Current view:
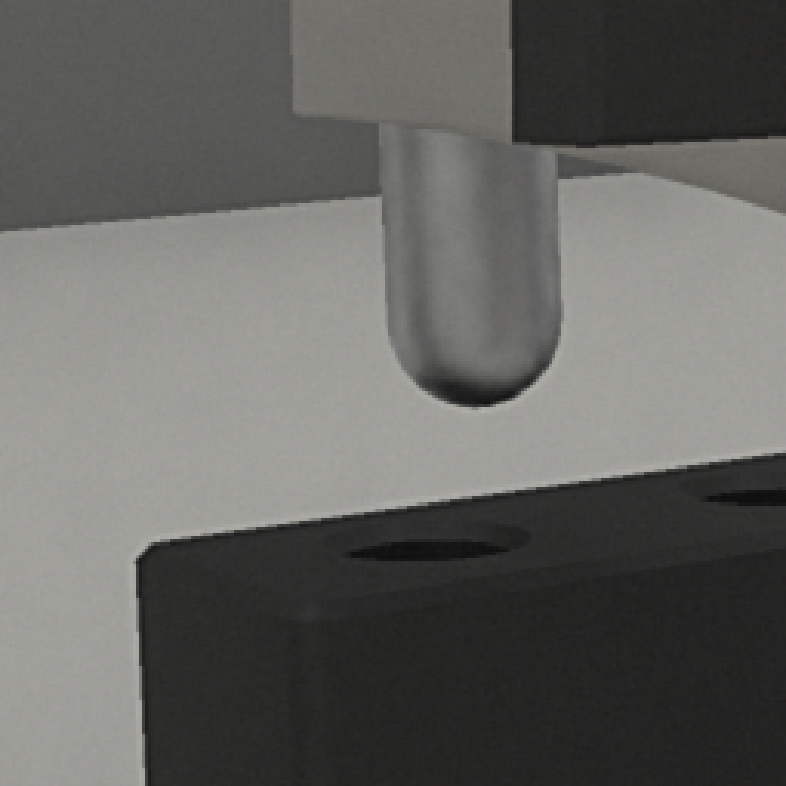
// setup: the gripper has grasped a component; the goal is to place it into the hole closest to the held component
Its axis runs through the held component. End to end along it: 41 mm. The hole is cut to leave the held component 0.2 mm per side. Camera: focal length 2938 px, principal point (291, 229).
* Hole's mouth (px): (426, 539)
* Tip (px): (477, 404)
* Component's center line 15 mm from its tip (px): (470, 202)
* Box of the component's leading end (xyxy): [460, 402, 494, 407]
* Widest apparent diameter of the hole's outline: 173 px
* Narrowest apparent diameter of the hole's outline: 34 px
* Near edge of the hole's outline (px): (426, 557)
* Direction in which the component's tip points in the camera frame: [0.04, 0.99, 0.09]
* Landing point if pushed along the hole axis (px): (482, 557)
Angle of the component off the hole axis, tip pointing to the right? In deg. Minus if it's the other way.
0
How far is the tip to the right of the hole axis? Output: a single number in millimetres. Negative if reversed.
4.2
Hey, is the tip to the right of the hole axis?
Yes
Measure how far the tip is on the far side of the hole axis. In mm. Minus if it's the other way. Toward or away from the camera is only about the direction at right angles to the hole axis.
-7.3
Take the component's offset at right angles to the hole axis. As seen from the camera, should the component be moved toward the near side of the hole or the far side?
far
